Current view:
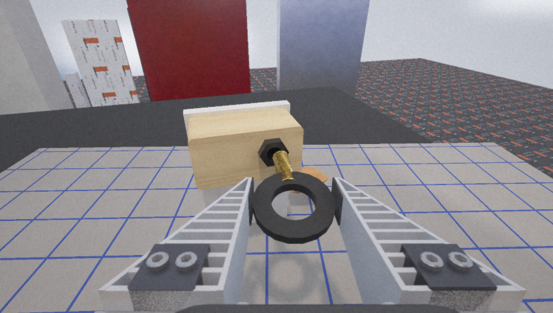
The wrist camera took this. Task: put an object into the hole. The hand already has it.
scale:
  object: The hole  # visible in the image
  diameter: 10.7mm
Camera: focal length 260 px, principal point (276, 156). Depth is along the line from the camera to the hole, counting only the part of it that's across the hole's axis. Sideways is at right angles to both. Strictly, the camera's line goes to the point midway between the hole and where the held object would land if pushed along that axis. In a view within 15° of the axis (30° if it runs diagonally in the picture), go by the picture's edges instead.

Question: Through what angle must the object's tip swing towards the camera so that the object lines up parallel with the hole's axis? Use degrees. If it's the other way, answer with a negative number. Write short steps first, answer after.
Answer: If it were straight, the object would be seen about 34° from end-on
It's seen about 43° from end-on
Its back end leans 43 - 34 = 9° farther from the camera, so its tip points closer to the camera
=> -9
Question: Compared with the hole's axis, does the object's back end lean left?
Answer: yes
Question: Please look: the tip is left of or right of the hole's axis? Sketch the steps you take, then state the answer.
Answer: Tip at (280, 156), hole at (274, 154)
Gap along the axis ≈ 3.1 mm
Pushed straight in, it lands at (278, 153)
Its miss has a component of 4.0 px right
Scale that way ≈ 1.54 px/mm
Offset = 4.0 / 1.54 = 2.6 mm
=> right
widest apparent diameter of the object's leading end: 15 px
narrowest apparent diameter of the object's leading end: 11 px
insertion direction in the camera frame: [-0.27, -0.49, 0.83]
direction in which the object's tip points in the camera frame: [-0.17, -0.66, 0.73]
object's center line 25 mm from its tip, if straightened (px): (292, 177)
